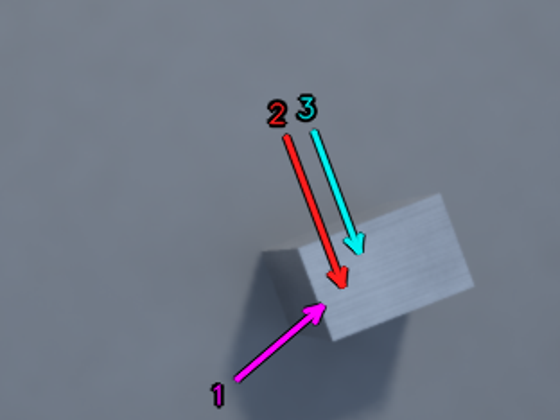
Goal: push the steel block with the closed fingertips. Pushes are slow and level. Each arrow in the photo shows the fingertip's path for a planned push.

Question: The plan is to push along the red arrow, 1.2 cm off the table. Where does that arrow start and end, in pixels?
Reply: From (286, 137) to (342, 285)

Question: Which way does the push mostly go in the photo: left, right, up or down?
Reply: down

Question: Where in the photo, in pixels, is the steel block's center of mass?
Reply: (361, 267)

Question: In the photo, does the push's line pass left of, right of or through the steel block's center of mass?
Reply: Left of it

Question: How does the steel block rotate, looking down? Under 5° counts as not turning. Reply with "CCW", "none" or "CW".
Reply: CCW
